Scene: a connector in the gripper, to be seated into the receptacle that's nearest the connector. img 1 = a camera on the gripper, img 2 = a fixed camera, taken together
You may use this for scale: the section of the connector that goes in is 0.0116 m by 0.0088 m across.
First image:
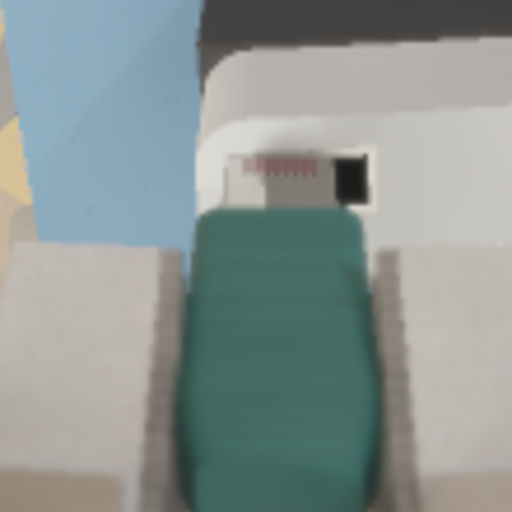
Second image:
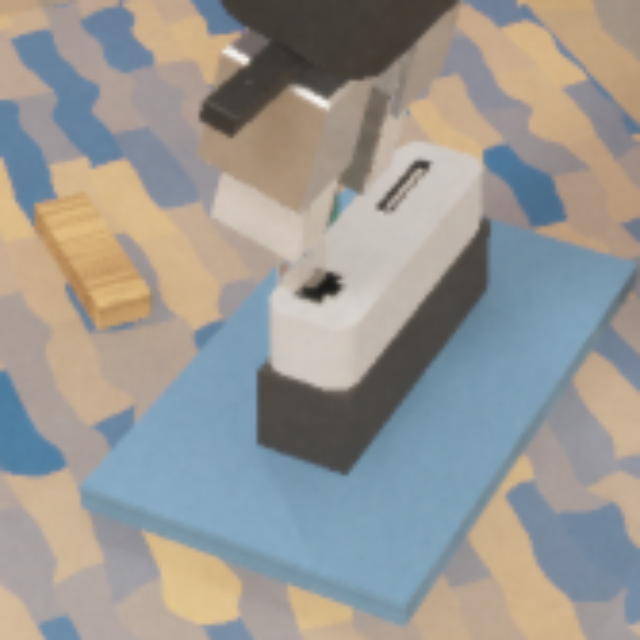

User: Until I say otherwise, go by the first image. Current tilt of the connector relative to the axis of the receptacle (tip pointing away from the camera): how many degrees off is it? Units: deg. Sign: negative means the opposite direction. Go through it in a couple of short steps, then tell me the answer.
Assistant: If it were straight, the connector would be seen about 33° from end-on
It's seen about 33° from end-on
Its back end leans 33 - 33 = 0°
Answer: 0
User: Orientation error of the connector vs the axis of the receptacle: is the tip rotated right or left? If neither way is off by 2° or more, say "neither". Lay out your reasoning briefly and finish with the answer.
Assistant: Tip at [279, 181]
30 mm back along its center line: [279, 361]
If it were straight, that would be at [279, 361]
The difference has a component of 0.0 px right
At about 11.48 px/mm, that's 0.0 / 11.48 = 0.0 mm
Its back end leans asin(0.0 / 30) = 0° that way
Answer: neither
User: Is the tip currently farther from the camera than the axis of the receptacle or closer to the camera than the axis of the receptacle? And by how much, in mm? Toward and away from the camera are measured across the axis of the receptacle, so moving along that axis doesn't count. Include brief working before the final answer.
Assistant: The first image: tip at [279, 181], receptacle at [316, 182]
The second image: tip at [299, 276], receptacle at [318, 285]
Let g be the gap along the axis, d the offset away from the first image's camera, and s the offset to the right in the first image
s ≈ -4.1 mm
In the first image it looks -0.4 mm out along the axis: 0.54 g + 0.84 d + 0.02 s = -0.4
In the second image it looks 2.1 mm out along the axis: 0.81 g - 0.28 d + 0.52 s = 2.1
Solving: g = 4.2 mm, d = -3.1 mm
Answer: 3.1 mm closer
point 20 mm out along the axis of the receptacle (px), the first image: [322, 289]
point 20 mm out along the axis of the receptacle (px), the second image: [319, 216]
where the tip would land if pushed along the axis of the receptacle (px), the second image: [299, 291]
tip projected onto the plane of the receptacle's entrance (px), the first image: [279, 161]
